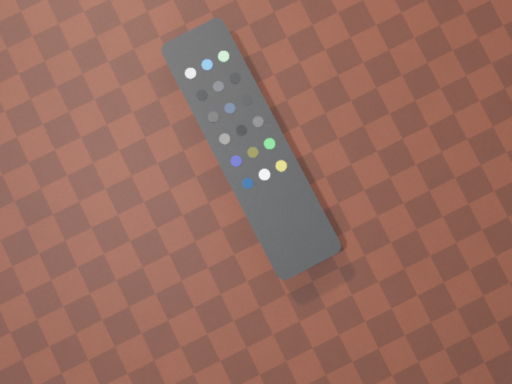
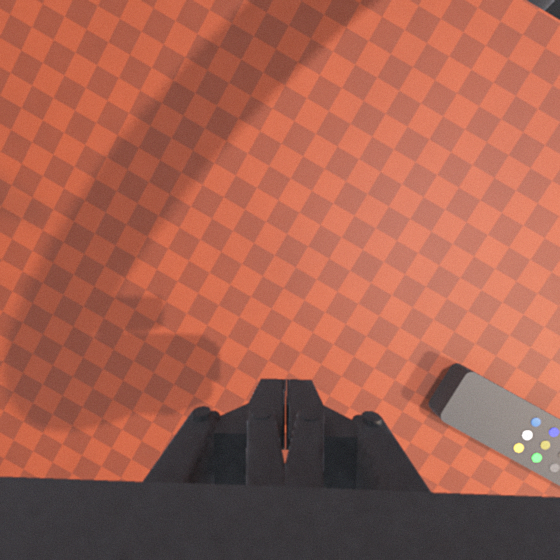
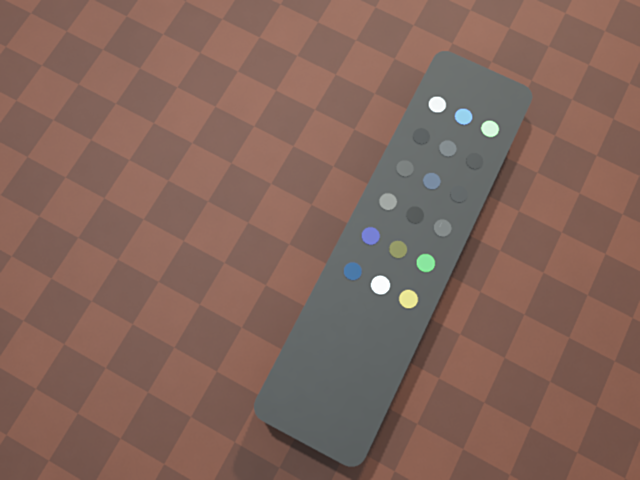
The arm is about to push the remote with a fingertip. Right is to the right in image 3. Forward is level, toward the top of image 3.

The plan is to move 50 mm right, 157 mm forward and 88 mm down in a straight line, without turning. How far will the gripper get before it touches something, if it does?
All the way
